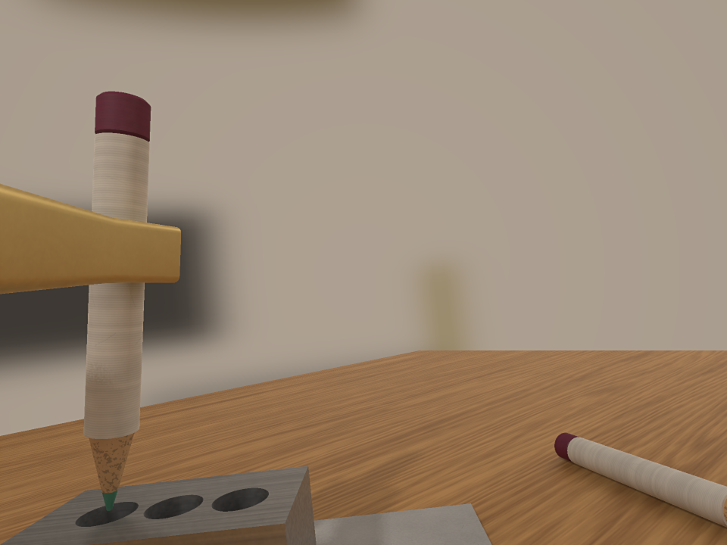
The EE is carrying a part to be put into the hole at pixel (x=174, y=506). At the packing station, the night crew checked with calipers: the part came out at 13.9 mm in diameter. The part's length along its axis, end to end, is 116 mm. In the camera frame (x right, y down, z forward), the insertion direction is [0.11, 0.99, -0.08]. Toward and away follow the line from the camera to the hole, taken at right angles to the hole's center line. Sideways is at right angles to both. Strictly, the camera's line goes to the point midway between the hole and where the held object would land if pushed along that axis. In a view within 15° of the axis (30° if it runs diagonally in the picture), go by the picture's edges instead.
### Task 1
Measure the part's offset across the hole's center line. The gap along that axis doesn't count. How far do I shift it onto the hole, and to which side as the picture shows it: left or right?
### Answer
16.1 mm to the right

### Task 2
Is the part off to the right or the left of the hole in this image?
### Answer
The left

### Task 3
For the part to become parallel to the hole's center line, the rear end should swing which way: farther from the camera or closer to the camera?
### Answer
farther

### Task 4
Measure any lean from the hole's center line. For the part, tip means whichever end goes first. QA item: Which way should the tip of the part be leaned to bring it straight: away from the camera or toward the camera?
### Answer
The tip should be leaned 8° toward the camera.

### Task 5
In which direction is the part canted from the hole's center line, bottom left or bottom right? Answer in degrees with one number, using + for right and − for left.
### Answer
-6

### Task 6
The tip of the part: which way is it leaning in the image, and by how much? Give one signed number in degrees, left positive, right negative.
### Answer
6°

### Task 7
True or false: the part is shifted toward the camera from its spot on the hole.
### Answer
False
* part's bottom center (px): (109, 509)
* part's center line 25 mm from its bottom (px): (112, 421)
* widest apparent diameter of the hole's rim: 62 px
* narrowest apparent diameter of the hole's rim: 19 px
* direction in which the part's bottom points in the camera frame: [-0.03, 1.00, -0.01]
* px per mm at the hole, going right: 4.0

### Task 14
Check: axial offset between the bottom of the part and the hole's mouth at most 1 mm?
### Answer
yes
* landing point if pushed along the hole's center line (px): (109, 510)
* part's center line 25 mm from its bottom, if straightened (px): (103, 419)
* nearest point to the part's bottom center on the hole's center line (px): (174, 505)
